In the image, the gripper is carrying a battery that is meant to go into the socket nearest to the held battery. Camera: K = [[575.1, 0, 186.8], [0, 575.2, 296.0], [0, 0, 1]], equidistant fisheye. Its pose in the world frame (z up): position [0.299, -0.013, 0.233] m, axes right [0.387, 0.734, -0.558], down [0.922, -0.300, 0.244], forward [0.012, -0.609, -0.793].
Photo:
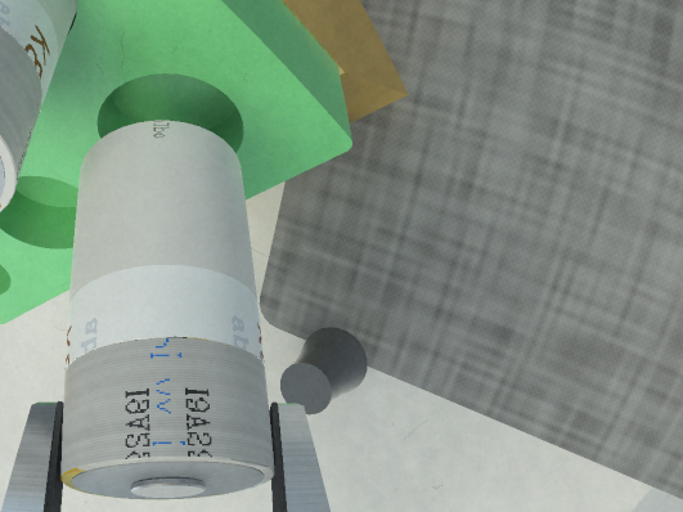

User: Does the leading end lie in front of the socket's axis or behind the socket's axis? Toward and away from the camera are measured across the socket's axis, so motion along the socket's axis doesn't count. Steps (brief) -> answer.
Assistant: Leading end at (160, 177), socket at (170, 130)
Gap along the axis ≈ 18.5 mm
Pushed straight in, it lands at (167, 117)
Its miss has a component of 13.3 px toward the viewer
Scale that way ≈ 3.16 px/mm
Offset = 13.3 / 3.16 = 4.2 mm
Final answer: In front
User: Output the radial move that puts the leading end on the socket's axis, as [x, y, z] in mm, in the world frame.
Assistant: [2.2, -2.6, -2.6]
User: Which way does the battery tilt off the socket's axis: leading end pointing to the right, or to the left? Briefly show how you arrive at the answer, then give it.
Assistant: Leading end at (160, 177)
50 mm back along its center line: (166, 416)
If it were straight, that would be at (135, 415)
The difference has a component of 30.7 px to the right
At about 6.23 px/mm, that's 30.7 / 6.23 = 4.9 mm
Its rear end leans asin(4.9 / 50) = 6° that way, so its leading end points to the left
Final answer: Left
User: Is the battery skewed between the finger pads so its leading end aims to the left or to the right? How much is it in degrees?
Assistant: Left, 2 degrees
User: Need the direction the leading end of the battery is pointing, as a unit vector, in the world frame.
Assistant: [-0.81, -0.07, -0.58]
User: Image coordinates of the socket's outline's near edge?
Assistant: (176, 74)
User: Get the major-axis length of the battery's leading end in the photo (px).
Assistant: 161 px
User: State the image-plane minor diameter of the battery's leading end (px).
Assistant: 106 px
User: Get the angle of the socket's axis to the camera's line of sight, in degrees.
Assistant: 44 degrees
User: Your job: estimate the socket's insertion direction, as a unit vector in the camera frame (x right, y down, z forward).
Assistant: [0.06, -0.87, 0.50]
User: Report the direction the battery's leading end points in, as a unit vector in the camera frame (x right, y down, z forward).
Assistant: [-0.04, -0.87, 0.49]
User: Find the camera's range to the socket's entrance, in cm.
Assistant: 13.4 cm
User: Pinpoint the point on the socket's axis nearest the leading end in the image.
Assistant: (163, 191)
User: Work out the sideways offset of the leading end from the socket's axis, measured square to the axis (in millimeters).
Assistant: 4.3 mm
